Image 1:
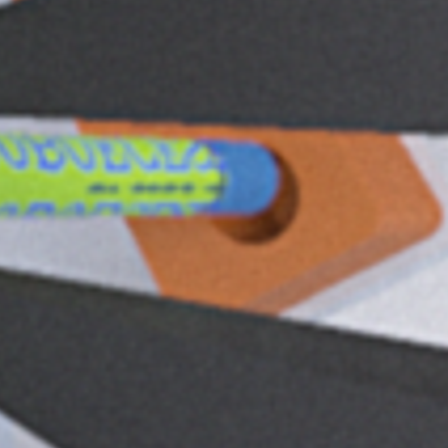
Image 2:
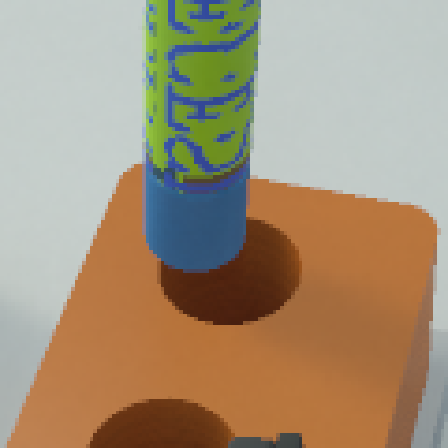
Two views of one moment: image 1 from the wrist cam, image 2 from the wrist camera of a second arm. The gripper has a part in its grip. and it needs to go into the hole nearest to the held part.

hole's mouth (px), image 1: (249, 194)
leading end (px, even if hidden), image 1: (247, 177)
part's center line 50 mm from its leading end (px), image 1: (46, 176)
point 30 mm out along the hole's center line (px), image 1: (155, 193)
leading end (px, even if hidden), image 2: (194, 236)
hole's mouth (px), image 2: (229, 269)
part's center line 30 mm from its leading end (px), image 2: (201, 53)
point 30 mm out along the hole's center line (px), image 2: (218, 81)
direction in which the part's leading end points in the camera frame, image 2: [-0.14, 0.71, 0.69]
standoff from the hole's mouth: 6.0 mm
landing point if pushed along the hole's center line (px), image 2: (197, 270)
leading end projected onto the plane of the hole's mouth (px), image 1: (264, 177)

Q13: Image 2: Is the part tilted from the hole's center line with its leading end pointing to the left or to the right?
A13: left

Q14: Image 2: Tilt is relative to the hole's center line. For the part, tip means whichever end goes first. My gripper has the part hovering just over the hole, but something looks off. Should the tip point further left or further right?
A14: Further right.

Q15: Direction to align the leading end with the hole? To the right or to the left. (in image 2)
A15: right

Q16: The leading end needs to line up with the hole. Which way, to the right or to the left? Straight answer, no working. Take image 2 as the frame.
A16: right

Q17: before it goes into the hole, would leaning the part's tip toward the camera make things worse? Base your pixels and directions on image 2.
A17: no

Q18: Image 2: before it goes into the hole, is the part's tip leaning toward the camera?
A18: no

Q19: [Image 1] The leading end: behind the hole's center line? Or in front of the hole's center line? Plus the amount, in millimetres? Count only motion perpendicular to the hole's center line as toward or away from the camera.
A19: in front, 2.6 mm
